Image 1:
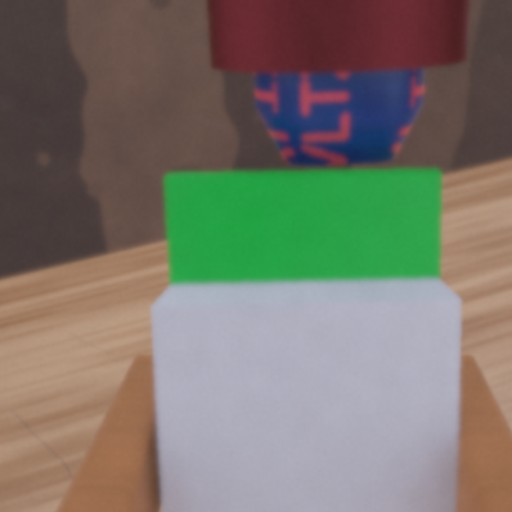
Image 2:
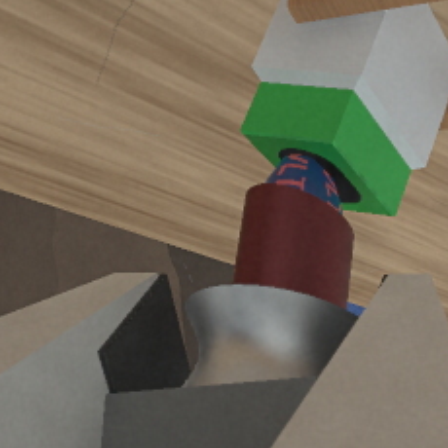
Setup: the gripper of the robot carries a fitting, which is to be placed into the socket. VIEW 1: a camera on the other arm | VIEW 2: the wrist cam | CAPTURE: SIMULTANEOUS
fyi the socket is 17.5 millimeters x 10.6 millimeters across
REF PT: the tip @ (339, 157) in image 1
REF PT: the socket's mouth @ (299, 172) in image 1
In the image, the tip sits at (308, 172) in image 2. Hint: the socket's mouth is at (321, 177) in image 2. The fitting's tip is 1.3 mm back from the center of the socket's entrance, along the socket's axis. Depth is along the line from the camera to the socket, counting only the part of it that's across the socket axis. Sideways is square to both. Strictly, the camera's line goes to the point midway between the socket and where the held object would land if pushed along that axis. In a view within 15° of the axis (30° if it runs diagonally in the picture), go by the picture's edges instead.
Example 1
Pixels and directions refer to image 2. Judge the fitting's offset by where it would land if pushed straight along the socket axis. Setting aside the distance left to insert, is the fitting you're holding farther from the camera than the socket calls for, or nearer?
Nearer
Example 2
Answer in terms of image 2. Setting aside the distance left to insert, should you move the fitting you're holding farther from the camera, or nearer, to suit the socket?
Farther
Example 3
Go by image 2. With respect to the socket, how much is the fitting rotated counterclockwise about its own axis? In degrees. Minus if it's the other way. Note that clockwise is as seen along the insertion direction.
2
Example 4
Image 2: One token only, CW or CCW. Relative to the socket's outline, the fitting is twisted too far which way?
CCW
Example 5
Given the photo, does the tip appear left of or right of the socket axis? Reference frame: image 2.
left
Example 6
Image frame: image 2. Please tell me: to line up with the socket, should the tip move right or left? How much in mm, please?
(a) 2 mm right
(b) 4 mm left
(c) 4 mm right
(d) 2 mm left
a
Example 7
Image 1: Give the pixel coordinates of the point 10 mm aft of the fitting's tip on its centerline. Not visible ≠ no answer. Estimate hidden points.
(339, 44)
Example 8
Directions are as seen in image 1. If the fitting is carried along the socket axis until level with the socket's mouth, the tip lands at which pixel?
(339, 171)
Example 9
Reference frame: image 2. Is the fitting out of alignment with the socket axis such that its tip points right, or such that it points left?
left
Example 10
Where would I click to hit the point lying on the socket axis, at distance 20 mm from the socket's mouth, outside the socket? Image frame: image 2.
(278, 288)
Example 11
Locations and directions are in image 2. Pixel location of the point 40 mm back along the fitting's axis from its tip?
(277, 416)
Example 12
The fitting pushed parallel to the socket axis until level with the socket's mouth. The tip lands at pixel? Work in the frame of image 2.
(310, 165)
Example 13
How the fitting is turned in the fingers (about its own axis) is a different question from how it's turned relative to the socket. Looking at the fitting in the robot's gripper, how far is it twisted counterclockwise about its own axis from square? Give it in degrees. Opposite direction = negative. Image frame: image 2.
15
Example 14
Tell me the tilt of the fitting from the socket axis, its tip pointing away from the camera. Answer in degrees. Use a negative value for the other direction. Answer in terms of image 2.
8
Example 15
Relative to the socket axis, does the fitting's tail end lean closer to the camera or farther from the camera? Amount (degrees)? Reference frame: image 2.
closer, 8 degrees
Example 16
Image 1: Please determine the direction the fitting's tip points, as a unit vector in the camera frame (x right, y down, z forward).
[0.02, 0.90, 0.44]
